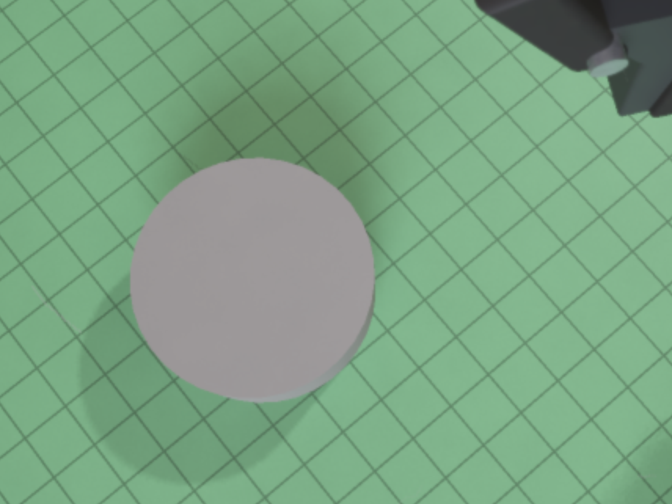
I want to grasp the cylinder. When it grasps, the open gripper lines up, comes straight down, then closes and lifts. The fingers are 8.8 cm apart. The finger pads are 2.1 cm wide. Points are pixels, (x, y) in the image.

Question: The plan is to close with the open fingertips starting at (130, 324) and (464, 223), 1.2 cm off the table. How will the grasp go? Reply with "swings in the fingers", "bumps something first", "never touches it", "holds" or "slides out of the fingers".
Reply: holds
